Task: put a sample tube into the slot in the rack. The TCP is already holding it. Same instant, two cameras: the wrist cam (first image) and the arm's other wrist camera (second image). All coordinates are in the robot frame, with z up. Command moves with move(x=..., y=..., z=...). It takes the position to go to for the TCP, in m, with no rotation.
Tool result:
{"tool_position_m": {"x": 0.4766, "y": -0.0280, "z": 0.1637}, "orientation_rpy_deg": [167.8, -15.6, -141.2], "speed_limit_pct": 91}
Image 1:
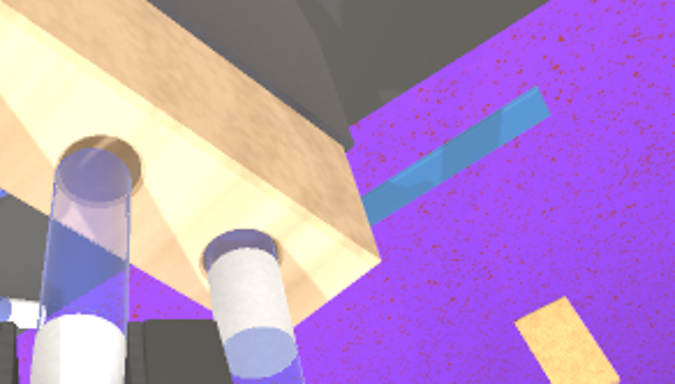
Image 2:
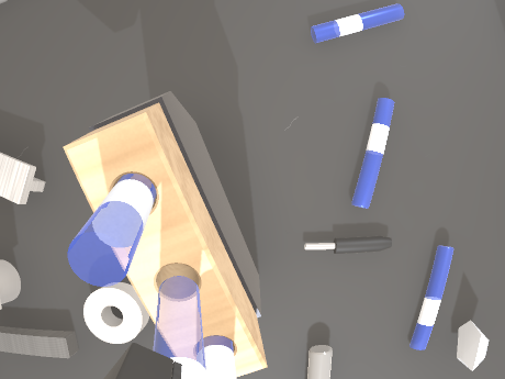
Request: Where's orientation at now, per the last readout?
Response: [167.8, -15.6, -141.2]
